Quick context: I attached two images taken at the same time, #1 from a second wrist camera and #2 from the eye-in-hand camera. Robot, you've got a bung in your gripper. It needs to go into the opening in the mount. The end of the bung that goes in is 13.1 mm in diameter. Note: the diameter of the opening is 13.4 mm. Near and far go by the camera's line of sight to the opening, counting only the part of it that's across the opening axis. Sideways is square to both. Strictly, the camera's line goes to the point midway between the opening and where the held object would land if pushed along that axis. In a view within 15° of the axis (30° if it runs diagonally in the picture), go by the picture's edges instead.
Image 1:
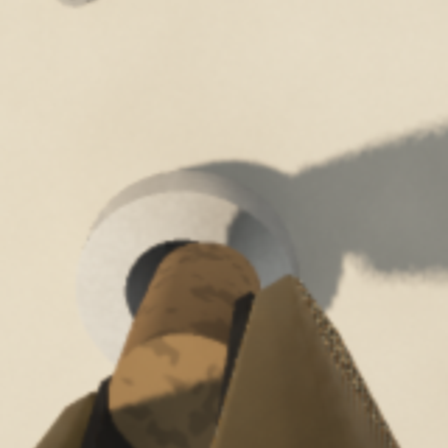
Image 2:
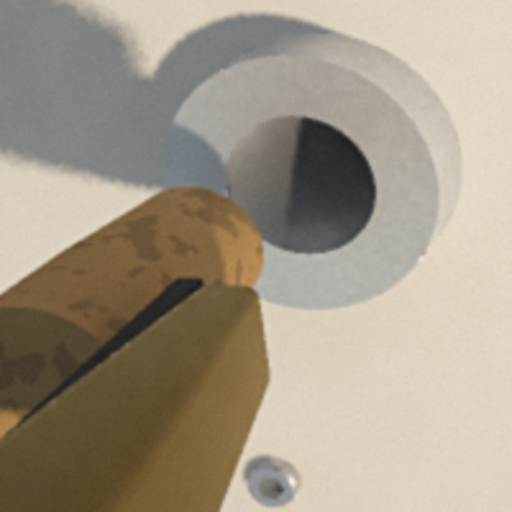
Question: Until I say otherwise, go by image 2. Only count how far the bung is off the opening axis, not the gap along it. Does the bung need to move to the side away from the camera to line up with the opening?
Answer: No

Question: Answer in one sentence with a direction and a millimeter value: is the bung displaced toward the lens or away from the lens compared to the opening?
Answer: It is displaced 5 mm away from the lens.
